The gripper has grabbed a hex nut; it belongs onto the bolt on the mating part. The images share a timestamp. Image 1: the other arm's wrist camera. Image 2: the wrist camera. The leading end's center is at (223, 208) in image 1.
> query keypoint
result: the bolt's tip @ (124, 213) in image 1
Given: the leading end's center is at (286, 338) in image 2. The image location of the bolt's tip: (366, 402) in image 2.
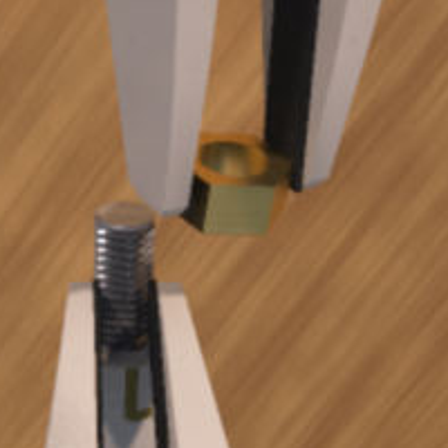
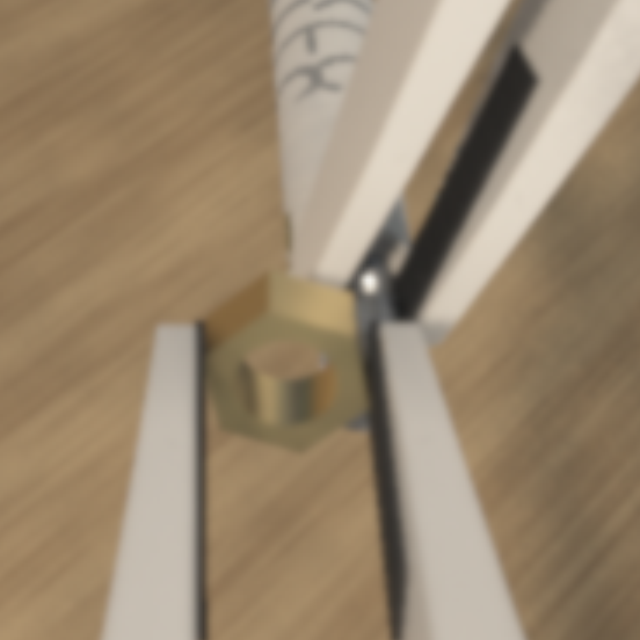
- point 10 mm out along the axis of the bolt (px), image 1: (126, 140)
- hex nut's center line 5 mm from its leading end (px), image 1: (230, 172)
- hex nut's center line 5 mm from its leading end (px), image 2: (286, 371)
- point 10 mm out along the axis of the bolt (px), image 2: (374, 478)
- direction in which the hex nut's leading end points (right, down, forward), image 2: [0.07, -0.56, 0.82]
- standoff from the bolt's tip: 4.4 mm
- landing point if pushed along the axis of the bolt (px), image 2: (284, 307)
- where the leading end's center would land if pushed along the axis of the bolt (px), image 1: (221, 240)
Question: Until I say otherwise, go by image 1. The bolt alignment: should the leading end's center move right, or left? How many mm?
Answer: 12.1 mm left
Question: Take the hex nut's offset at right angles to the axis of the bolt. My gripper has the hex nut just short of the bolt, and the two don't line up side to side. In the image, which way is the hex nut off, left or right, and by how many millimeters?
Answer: Right, 12.1 mm
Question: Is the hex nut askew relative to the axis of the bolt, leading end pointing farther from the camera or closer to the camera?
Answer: farther
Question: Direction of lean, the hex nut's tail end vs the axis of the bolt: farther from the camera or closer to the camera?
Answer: closer
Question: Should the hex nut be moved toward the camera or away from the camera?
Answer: away from the camera
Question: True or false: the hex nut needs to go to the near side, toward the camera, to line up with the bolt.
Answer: False
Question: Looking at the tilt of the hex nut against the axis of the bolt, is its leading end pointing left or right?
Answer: left
